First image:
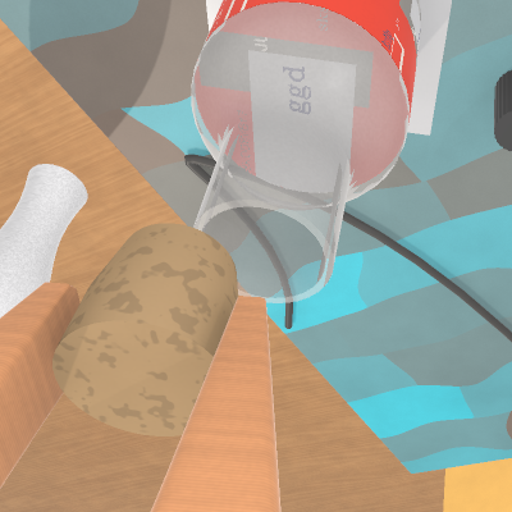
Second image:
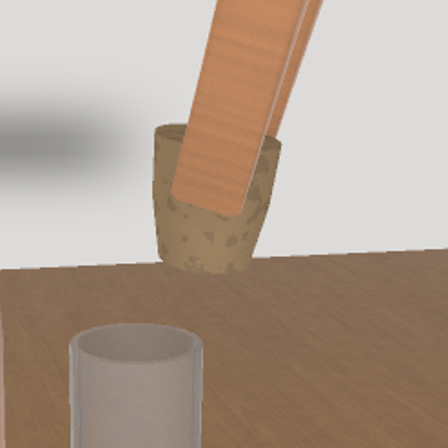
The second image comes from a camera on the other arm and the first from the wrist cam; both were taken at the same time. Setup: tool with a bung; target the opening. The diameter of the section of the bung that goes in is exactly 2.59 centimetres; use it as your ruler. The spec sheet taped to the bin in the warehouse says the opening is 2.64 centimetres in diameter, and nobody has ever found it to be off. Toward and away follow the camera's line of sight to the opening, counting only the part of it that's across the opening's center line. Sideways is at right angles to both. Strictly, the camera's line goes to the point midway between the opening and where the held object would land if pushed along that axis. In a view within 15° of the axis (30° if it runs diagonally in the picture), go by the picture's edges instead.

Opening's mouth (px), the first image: [262, 255]
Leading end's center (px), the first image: [179, 269]
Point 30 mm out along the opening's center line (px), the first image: [231, 370]
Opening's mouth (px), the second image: [136, 342]
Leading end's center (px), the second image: [203, 258]
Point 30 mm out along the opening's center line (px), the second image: [137, 209]
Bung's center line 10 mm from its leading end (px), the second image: [208, 215]
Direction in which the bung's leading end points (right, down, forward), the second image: [-0.11, 0.91, 0.39]
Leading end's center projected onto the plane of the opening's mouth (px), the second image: [201, 333]
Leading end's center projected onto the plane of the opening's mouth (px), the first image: [203, 203]

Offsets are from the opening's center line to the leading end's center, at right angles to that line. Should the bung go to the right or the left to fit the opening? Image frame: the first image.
It should go to the right.

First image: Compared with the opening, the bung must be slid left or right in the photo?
Right

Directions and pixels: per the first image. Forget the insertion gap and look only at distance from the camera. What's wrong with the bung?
Too close to the camera.

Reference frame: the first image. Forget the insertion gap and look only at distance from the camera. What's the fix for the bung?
Move it away from the camera.

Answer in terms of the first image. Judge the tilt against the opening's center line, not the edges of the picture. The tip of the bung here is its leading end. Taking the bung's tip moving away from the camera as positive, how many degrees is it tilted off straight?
7°

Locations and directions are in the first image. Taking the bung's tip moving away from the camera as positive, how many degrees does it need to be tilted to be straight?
-7°

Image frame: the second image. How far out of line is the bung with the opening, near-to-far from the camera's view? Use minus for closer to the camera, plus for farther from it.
+7.5 mm

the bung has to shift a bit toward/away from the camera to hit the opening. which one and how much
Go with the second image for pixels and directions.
toward, 7.5 mm
